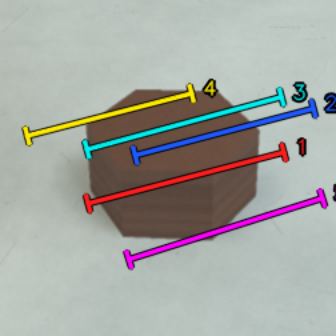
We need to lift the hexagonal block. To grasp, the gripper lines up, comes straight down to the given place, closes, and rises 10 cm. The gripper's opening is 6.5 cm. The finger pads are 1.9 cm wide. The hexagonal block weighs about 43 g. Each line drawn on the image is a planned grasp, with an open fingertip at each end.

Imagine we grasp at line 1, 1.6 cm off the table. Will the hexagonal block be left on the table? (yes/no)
no
